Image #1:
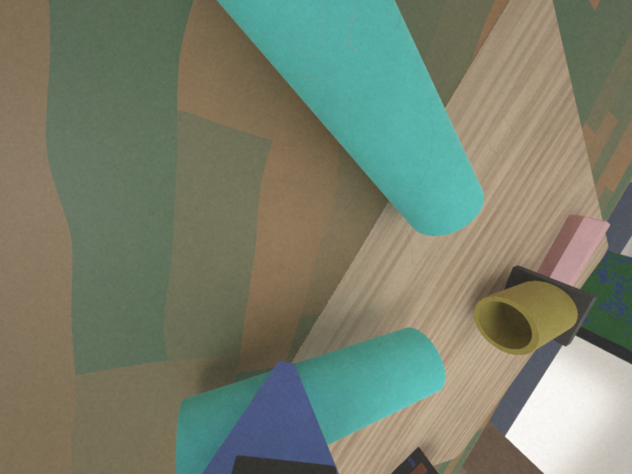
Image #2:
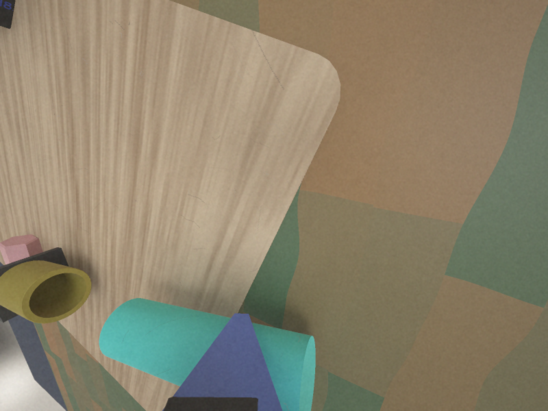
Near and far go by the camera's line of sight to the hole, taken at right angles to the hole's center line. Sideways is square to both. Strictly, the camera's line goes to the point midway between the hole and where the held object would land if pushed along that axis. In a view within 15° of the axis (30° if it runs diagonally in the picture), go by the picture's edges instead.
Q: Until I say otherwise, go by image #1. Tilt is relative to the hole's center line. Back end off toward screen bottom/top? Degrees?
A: Toward screen top, 2°

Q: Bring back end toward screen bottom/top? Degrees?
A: Toward screen bottom, 2°

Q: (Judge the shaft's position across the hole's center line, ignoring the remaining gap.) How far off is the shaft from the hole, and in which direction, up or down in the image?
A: 2.7 mm up

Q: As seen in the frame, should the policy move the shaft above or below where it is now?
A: Below

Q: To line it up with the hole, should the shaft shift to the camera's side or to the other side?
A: the other side

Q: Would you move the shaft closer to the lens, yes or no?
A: No
